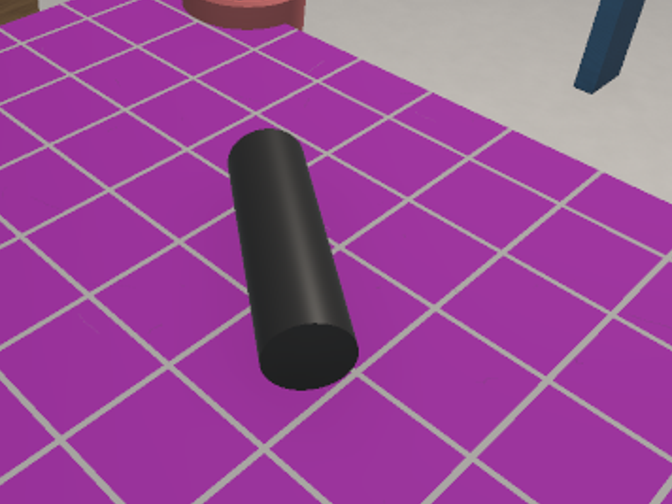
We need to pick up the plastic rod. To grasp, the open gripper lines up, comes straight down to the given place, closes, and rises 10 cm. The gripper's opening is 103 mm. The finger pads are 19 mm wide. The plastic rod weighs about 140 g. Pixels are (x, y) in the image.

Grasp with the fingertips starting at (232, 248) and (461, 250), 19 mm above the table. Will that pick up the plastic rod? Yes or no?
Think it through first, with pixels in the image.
Way in: clear.
The fingers overlap it by 20 mm from their tips.
Width at the pads: 38 mm
Once gripped, the pads press on it head-on.
Weight: about 140 g
Center of mass: (284, 246), 1 mm horizontally from the middle of where it's gripped
The pads can hold that.
Answer: Yes
